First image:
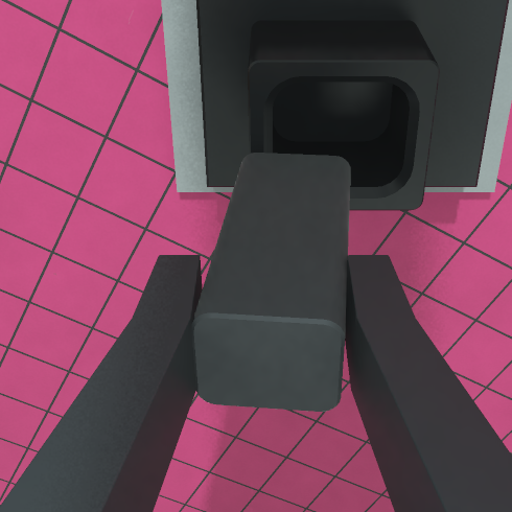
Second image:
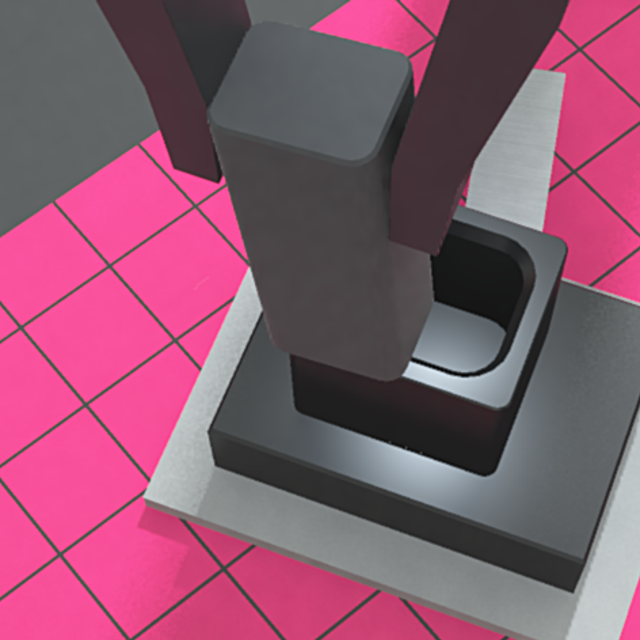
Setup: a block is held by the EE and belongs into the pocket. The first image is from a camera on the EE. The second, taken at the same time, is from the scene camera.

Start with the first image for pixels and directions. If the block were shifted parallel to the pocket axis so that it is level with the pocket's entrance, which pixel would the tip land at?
[295, 187]

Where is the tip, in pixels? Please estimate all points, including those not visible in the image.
[295, 192]

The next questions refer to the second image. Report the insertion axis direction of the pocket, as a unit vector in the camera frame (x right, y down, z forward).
[-0.01, 0.37, 0.93]

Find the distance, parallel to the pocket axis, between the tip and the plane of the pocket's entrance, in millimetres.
2.7 mm

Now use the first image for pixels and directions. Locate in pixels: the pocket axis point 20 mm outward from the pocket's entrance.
[347, 179]

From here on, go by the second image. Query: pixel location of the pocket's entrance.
[429, 287]

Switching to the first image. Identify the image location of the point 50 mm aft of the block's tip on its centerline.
[274, 318]

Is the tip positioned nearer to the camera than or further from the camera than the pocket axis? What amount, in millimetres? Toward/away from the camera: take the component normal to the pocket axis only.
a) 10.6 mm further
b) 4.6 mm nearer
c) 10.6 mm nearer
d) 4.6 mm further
a

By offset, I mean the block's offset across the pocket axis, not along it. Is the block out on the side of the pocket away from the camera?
Yes

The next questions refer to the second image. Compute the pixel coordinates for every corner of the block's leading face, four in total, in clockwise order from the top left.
[308, 256], [435, 292], [398, 383], [268, 345]

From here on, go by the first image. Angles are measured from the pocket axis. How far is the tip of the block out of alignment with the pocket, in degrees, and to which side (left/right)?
6 degrees, right

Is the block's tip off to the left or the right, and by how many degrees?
The right, 6°

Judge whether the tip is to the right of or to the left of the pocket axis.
Left

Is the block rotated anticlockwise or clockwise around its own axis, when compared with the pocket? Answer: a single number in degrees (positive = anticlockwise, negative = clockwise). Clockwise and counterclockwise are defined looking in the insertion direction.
0

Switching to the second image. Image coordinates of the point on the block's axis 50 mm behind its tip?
[320, 147]

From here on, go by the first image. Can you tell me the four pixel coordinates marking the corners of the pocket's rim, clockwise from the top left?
[272, 85], [413, 85], [402, 191], [272, 191]

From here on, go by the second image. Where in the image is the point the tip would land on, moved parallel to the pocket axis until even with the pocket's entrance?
[352, 325]

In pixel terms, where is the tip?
[352, 318]

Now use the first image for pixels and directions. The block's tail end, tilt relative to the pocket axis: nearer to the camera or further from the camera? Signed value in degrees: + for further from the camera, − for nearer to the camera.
-1

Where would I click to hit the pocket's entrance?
[340, 140]
